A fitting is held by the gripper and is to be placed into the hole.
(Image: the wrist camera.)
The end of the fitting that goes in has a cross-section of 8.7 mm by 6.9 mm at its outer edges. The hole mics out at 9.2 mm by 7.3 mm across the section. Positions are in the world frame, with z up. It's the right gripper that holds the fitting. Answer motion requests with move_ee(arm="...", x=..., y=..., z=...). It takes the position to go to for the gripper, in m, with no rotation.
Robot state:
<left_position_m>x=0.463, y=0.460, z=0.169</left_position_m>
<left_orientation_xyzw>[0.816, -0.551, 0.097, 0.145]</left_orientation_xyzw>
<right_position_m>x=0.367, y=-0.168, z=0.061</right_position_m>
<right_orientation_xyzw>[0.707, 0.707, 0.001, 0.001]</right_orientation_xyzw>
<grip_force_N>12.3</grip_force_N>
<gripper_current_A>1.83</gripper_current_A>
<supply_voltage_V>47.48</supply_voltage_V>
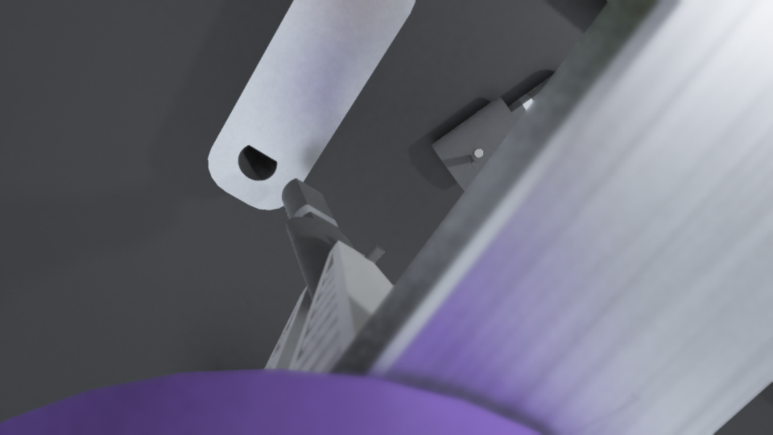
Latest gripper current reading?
1.83 A
